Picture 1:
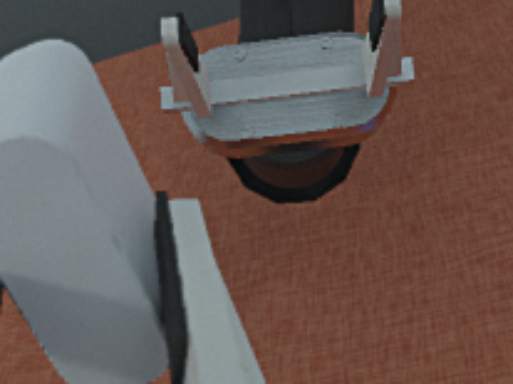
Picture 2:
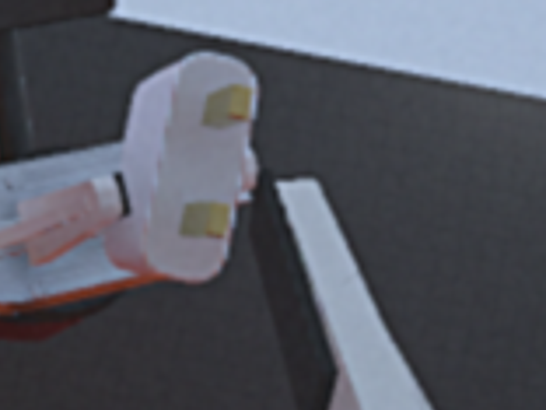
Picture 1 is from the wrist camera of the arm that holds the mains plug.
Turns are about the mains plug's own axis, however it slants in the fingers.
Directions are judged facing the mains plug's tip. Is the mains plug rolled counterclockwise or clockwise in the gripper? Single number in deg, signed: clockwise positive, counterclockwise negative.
+25
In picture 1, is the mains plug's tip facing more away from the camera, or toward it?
away
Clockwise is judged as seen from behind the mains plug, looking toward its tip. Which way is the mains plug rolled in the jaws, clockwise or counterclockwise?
counterclockwise
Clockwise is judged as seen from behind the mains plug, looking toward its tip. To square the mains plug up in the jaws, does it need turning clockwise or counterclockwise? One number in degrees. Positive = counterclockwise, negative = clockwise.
-25
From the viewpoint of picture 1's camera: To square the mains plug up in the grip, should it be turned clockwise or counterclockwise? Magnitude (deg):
25° clockwise
